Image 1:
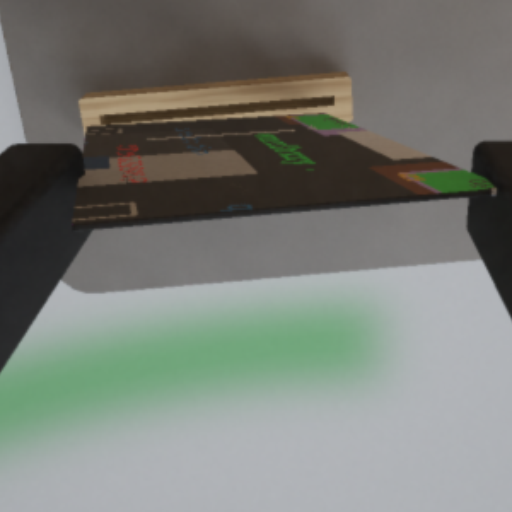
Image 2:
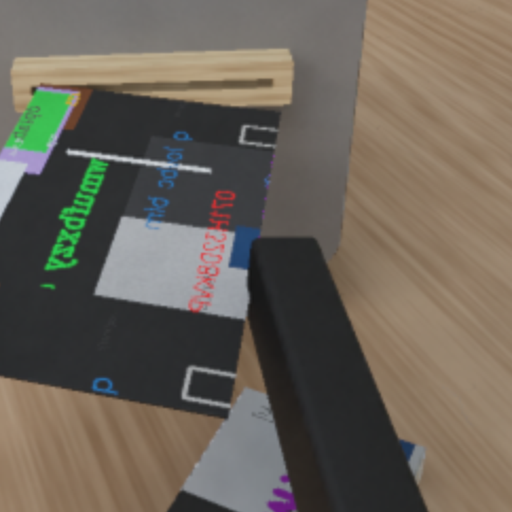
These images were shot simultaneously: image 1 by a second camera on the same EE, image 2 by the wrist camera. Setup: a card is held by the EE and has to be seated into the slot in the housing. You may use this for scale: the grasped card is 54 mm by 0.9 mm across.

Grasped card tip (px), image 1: [209, 121]
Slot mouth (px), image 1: [217, 110]
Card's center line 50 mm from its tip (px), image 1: [250, 158]
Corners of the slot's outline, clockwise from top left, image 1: [99, 115], [334, 95], [334, 105], [101, 124]
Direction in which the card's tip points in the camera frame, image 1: [-0.24, -0.27, 0.93]
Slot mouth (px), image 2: [150, 87]
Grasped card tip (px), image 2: [157, 98]
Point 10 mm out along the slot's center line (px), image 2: [150, 106]
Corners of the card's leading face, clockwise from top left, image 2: [46, 83], [274, 110], [274, 114], [46, 86]
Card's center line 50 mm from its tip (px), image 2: [105, 238]
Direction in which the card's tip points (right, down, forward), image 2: [0.25, -0.62, 0.75]
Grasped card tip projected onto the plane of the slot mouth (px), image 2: [157, 84]
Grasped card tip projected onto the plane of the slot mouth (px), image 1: [211, 113]
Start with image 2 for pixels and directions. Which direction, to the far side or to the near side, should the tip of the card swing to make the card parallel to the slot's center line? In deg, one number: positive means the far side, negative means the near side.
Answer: +5
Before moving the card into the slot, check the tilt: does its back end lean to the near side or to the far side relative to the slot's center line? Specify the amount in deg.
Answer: Far side, 5°
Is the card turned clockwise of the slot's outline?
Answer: Yes.
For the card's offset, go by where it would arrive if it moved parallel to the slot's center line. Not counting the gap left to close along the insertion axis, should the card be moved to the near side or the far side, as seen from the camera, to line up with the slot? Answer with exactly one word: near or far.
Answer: far
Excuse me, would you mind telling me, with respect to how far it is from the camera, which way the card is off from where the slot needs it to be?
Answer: Too near the camera
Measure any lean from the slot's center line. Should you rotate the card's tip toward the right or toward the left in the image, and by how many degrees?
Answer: Toward the left, 11°
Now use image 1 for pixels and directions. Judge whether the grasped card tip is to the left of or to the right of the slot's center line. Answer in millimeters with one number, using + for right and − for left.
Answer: -1.5
